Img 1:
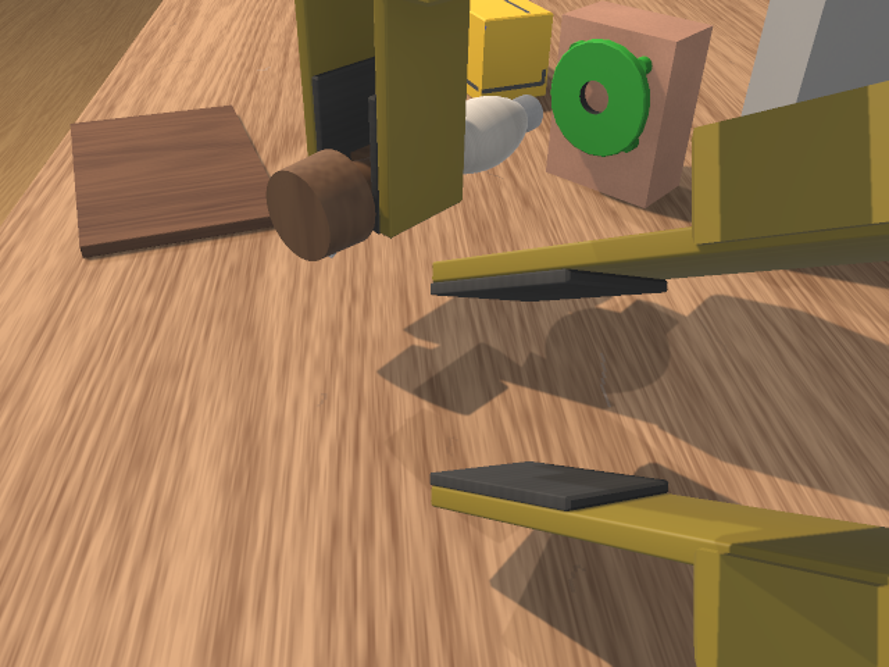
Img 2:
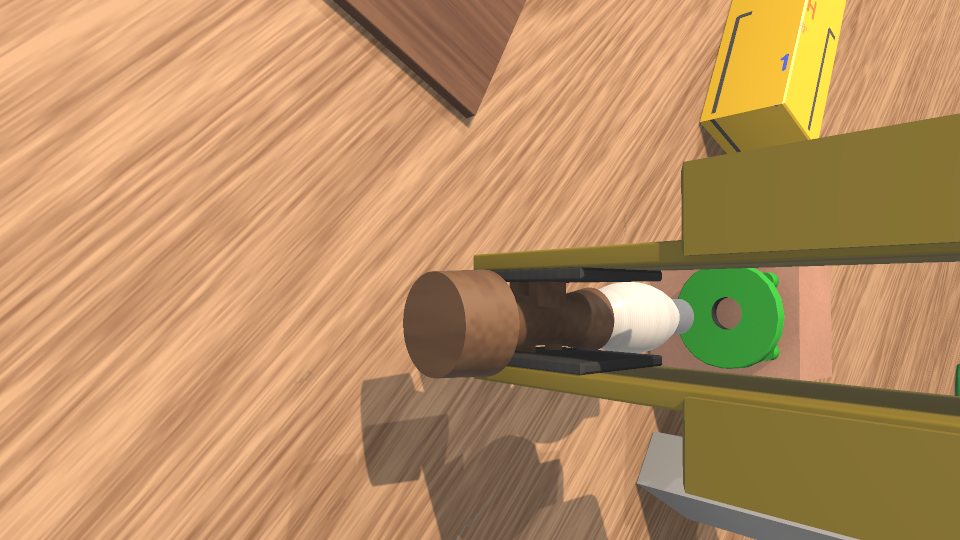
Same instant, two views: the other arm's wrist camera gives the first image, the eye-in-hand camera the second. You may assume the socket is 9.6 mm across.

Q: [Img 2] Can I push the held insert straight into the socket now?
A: Not yet. Move the held insert 4.7 mm further from the camera. Then slide it straight in.
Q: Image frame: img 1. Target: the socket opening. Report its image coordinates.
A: (593,97)
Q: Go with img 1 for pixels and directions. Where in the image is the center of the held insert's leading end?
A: (529,111)
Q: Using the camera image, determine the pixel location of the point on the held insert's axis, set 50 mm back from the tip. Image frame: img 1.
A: (394,172)
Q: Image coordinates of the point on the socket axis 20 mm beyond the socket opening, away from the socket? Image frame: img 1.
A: (553,116)
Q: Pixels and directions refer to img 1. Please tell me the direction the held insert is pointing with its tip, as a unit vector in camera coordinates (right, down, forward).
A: [0.66, -0.44, 0.61]
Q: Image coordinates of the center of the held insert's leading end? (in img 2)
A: (679,316)
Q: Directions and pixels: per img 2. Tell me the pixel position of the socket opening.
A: (726,313)
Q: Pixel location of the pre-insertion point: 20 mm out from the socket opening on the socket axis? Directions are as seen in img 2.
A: (688,314)
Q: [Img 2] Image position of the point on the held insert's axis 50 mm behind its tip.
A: (542,320)
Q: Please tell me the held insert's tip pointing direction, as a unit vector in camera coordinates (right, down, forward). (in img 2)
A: [0.76, 0.02, 0.65]
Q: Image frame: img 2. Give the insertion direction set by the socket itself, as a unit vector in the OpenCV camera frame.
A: [0.76, 0.02, 0.65]
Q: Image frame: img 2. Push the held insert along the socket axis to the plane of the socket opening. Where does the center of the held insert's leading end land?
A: (741,314)
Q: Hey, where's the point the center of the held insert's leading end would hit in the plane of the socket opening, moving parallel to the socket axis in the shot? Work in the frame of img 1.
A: (596,81)
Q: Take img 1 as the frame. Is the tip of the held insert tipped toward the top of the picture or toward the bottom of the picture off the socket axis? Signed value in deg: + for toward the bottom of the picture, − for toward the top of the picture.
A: 0
